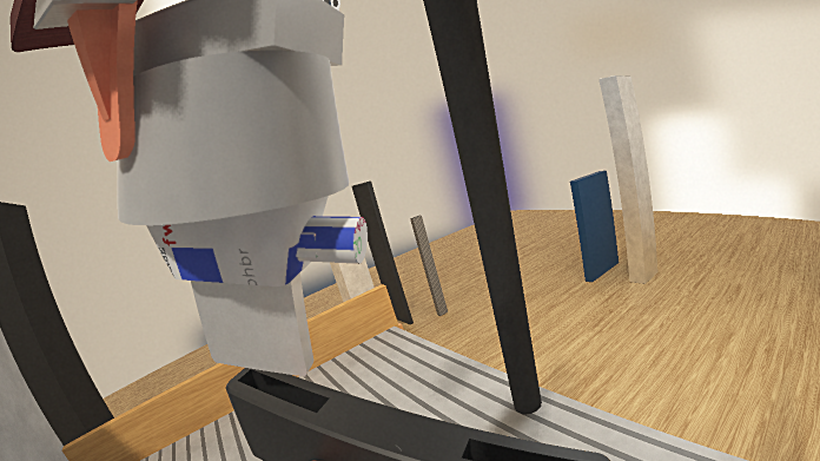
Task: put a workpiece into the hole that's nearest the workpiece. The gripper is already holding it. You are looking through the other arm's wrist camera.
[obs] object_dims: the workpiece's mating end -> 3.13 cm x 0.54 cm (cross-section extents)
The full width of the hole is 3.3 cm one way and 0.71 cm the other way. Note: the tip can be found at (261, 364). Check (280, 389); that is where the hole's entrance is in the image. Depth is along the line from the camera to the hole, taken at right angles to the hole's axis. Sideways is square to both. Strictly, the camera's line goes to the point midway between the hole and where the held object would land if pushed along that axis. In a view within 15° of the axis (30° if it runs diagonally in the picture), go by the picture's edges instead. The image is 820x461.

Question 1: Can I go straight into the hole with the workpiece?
Not yet. Twist the workpiece 14 deg clockwise, as seen from its tail end. Move the workpiece 3.5 mm to the right and 4.6 mm away from the viewer. Then guide it straight in.
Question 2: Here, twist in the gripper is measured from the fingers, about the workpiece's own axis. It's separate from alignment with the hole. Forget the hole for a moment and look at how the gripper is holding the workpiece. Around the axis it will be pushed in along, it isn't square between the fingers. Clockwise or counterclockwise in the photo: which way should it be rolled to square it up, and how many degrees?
clockwise, 14 degrees
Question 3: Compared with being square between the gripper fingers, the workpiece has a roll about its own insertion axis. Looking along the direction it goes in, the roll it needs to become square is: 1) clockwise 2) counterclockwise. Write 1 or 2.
1
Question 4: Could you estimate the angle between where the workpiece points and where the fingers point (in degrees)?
1
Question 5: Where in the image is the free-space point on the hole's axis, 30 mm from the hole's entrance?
(259, 302)
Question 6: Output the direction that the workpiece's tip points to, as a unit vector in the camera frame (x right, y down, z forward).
[-0.05, 0.90, 0.43]
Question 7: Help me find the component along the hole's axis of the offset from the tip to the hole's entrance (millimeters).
13.8
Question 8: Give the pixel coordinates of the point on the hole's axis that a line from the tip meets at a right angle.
(270, 352)
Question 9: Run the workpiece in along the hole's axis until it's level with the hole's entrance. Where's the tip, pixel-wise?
(272, 401)
